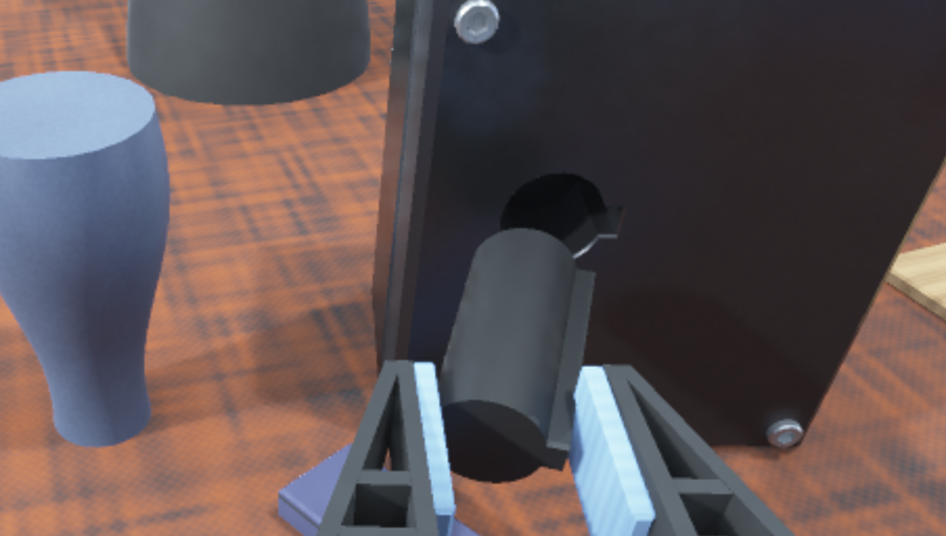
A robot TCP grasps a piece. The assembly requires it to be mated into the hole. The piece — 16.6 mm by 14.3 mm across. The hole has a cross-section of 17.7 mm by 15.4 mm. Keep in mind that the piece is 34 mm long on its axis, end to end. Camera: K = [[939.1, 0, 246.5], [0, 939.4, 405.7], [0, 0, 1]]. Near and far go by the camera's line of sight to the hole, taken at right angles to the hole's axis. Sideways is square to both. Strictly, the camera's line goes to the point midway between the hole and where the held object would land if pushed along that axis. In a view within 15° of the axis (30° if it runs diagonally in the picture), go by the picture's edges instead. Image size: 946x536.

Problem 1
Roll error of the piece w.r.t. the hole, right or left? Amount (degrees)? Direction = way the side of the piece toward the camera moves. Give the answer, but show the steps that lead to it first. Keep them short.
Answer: Across its tip, its midline runs from (464, 260) to (583, 281)
Matched to the hole, that would run from (464, 260) to (583, 281)
So it's rolled about 0°
Answer: 0°

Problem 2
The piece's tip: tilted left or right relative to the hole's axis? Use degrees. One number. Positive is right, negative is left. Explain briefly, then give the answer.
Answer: Tip at (523, 270)
30 mm back along its center line: (488, 422)
If it were straight, that would be at (564, 413)
The difference has a component of 75.4 px left
At about 8.71 px/mm, that's 75.4 / 8.71 = 8.7 mm
Its tail end leans asin(8.7 / 30) = 17° that way, so its tip points right
Answer: 17

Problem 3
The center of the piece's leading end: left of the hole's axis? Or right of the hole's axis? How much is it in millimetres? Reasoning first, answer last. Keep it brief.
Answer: Tip at (523, 270), hole at (552, 220)
Gap along the axis ≈ 13.1 mm
Pushed straight in, it lands at (509, 222)
Its miss has a component of 42.0 px left
Scale that way ≈ 7.01 px/mm
Offset = 42.0 / 7.01 = 6.0 mm
Answer: left, 6.0 mm
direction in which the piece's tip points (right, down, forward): [0.32, -0.70, 0.63]
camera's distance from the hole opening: 15.1 cm
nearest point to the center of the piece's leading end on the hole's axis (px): (570, 269)
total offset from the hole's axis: 6.4 mm
